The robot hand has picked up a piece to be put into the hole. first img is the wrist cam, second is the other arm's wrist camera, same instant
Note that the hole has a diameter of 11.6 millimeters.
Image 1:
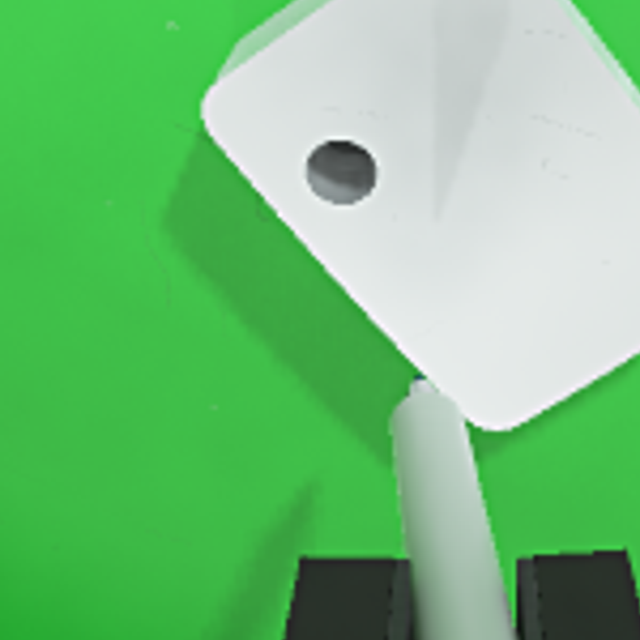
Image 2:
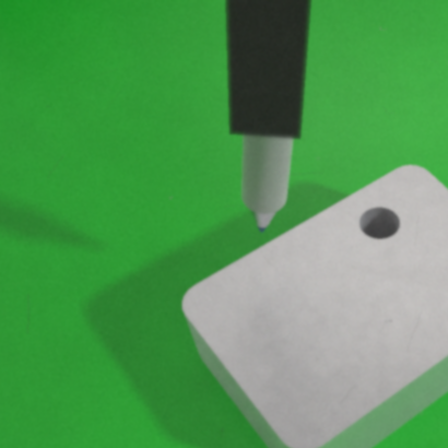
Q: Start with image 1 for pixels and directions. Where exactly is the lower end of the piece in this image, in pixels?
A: (419, 377)
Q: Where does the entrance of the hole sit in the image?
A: (341, 172)
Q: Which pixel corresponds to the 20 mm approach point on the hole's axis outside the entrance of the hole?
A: (328, 229)
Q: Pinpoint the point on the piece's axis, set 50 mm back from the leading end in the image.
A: (450, 553)
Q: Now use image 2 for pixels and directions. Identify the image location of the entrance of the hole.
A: (379, 222)
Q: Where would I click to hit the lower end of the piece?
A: (261, 230)
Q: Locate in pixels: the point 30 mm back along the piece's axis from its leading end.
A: (266, 158)
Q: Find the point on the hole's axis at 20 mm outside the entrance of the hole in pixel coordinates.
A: (380, 174)
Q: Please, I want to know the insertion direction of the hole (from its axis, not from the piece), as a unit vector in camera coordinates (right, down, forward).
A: [-0.04, 0.55, 0.83]
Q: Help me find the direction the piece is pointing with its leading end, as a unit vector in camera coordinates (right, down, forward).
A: [-0.19, 0.47, 0.86]
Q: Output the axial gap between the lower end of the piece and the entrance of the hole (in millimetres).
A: 13 mm
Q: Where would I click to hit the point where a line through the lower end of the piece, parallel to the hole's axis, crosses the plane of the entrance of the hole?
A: (267, 260)
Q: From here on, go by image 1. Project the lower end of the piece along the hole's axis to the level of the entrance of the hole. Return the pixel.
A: (421, 334)
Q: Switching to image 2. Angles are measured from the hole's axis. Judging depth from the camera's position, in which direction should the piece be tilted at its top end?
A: Away from the camera's position
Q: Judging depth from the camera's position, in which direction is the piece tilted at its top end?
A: Toward the camera's position
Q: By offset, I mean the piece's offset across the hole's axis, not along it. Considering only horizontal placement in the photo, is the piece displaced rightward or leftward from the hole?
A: It's displaced leftward.
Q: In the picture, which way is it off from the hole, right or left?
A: left
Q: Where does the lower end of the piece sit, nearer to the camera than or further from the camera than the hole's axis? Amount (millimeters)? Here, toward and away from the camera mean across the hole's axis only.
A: Nearer, 10 mm
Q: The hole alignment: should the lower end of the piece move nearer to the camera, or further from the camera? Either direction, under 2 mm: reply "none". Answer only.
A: Further
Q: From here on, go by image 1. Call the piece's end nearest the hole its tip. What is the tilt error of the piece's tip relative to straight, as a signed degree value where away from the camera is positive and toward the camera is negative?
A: +9°
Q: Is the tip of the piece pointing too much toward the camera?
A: No
